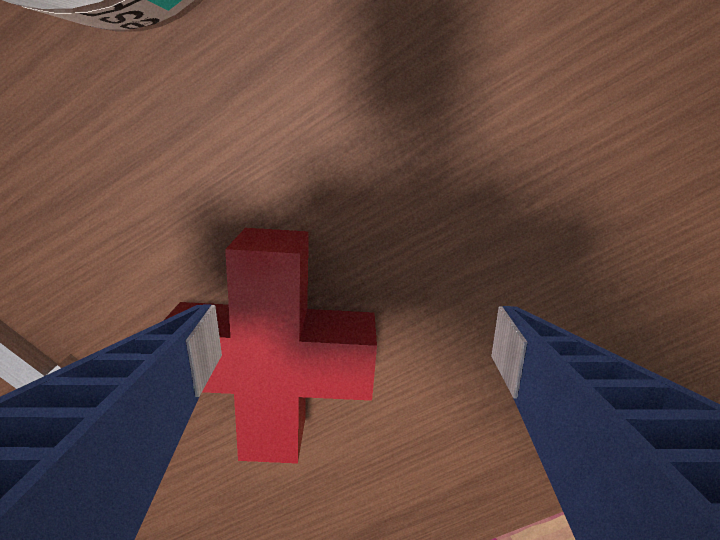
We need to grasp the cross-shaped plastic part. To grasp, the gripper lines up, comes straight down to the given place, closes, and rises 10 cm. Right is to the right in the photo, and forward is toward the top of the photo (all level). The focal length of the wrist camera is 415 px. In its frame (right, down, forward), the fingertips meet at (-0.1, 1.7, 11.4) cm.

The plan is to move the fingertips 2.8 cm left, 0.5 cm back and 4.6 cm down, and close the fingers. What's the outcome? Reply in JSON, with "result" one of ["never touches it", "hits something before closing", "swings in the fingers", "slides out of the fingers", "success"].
{"result": "success"}
